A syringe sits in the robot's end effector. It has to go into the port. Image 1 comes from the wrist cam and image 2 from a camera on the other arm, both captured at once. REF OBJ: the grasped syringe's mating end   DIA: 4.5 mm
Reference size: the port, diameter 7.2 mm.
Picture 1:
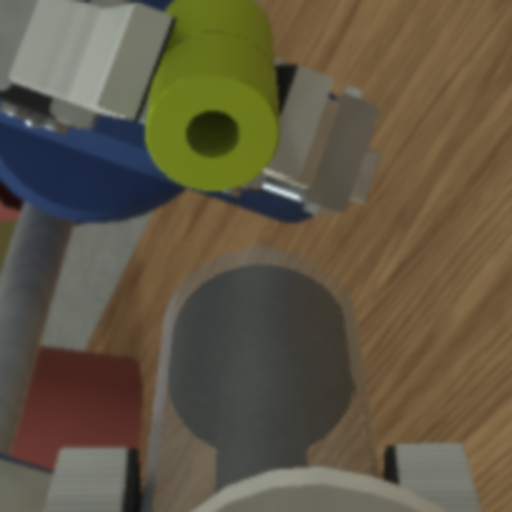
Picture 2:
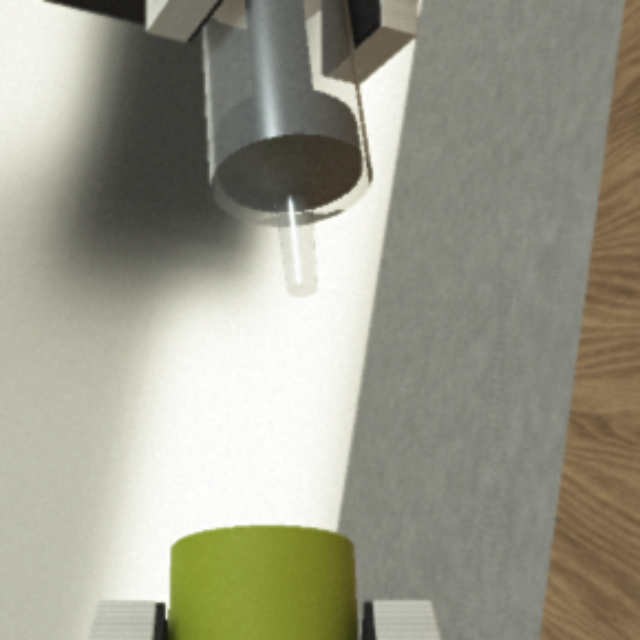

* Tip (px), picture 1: (260, 258)
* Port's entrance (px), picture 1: (212, 134)
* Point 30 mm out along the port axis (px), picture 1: (210, 269)
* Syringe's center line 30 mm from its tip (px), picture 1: (261, 435)
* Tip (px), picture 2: (302, 290)
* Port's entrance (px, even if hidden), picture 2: (262, 545)
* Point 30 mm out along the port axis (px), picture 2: (258, 269)
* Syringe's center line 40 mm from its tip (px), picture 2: (276, 26)
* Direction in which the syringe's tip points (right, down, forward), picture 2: [0.07, 0.84, -0.54]
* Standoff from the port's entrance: 28.5 mm
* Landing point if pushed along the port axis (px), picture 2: (311, 549)
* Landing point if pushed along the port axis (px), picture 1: (254, 131)

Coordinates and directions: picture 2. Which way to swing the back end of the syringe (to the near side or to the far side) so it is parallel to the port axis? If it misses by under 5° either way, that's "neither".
neither

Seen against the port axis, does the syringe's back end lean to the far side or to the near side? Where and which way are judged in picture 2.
Far side

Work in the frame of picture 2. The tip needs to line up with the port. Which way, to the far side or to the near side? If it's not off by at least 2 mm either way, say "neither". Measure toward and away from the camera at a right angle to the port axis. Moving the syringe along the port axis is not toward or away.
Near side

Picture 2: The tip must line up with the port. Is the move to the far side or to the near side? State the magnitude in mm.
Near side, 2.6 mm

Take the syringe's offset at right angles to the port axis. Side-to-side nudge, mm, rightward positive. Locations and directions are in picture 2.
-4.9 mm

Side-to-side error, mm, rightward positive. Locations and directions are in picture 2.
4.9 mm

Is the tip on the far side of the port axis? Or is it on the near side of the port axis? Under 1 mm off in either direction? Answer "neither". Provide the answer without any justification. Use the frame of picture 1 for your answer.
neither

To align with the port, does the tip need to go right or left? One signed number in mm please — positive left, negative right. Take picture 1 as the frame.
5.5

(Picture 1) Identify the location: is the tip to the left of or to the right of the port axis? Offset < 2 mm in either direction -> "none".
Right
